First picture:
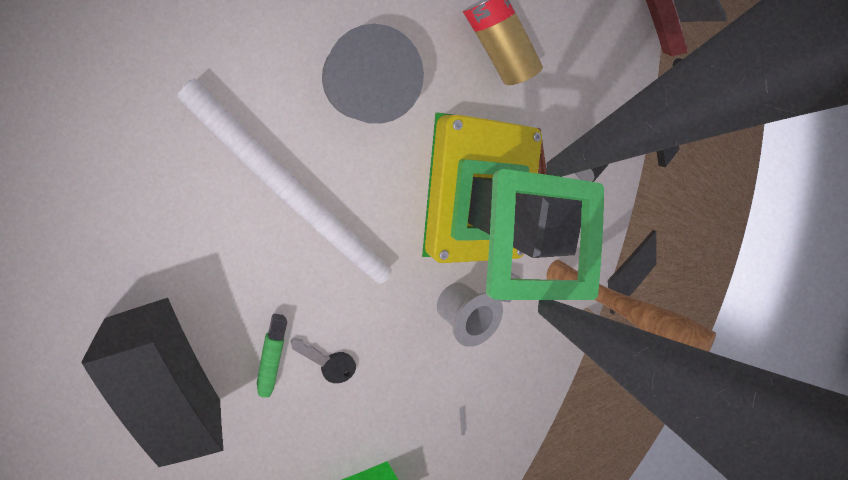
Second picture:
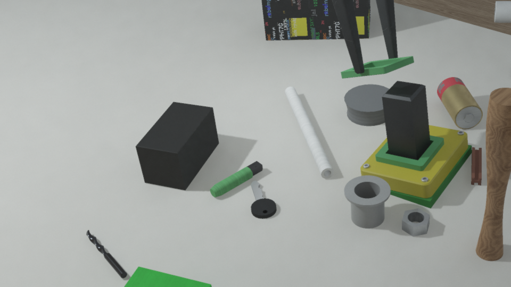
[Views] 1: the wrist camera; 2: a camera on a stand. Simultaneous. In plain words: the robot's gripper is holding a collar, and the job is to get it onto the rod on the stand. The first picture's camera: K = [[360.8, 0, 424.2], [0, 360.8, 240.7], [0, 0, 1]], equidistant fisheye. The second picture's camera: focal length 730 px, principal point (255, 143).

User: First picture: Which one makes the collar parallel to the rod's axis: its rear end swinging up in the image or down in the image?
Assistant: down
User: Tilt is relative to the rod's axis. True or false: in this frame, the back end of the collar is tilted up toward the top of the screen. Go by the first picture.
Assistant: True
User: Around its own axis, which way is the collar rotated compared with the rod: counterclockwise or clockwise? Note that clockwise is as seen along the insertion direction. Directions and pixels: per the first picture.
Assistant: clockwise
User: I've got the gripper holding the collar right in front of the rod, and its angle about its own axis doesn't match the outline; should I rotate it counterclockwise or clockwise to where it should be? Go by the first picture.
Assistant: Rotate it 3° counterclockwise.
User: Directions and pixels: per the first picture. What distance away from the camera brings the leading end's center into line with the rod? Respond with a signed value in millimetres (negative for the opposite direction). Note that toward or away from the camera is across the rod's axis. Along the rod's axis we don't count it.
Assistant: 20.8
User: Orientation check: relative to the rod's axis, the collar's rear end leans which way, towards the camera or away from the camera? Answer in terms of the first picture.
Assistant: towards
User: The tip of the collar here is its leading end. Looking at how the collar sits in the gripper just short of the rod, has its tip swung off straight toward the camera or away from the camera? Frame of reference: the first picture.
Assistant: Its tip has swung 18° away from the camera.
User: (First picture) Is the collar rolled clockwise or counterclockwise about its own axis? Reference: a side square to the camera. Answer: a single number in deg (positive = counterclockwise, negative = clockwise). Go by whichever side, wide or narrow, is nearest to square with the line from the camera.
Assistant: -3
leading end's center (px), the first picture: (545, 237)
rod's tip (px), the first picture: (563, 229)
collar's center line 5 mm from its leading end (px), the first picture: (552, 237)
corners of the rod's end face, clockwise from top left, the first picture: (548, 203), (584, 205), (575, 252), (540, 254)
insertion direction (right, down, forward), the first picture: [-0.37, -0.29, 0.88]
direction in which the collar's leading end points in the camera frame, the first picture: [-0.14, -0.02, 0.99]
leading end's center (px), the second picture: (378, 70)
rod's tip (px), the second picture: (403, 89)
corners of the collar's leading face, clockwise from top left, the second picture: (340, 78), (371, 67), (415, 62), (385, 73)
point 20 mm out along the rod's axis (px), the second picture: (401, 66)
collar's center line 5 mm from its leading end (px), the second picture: (376, 64)
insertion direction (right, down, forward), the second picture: [0.20, 0.83, 0.53]
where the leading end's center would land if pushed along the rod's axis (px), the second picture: (379, 84)
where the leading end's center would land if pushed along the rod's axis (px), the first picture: (524, 227)
